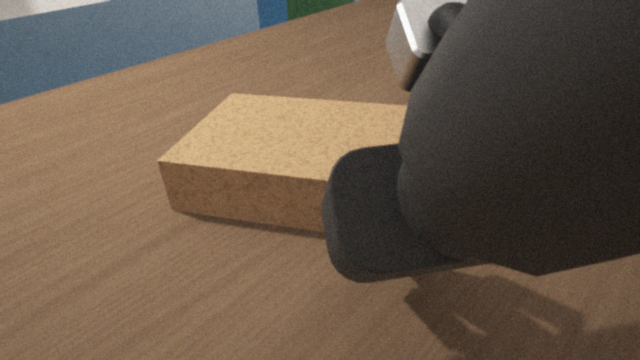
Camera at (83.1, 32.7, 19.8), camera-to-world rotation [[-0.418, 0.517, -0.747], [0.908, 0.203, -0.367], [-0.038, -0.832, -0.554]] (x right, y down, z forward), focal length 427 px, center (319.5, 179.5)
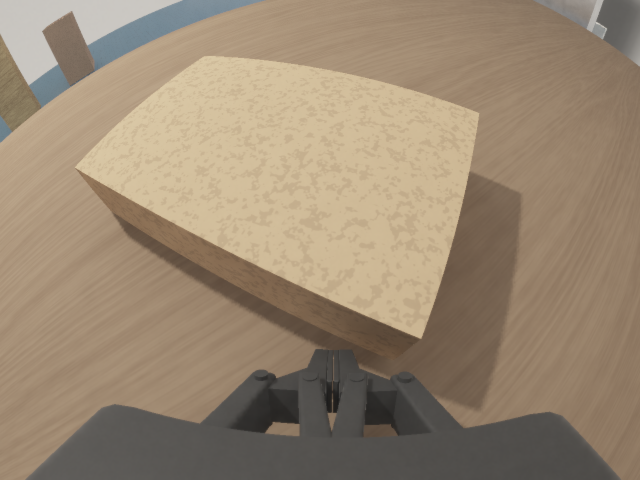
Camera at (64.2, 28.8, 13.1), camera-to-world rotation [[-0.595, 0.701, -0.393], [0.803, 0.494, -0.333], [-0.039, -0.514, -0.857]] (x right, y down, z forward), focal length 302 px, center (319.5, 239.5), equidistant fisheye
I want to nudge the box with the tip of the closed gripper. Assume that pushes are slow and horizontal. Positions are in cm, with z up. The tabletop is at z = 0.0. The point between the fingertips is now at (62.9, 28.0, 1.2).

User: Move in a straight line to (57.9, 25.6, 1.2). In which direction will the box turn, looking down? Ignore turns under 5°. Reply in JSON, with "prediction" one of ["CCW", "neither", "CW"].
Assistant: {"prediction": "CCW"}

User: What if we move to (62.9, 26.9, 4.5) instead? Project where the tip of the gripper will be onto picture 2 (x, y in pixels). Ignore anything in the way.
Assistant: (303, 329)
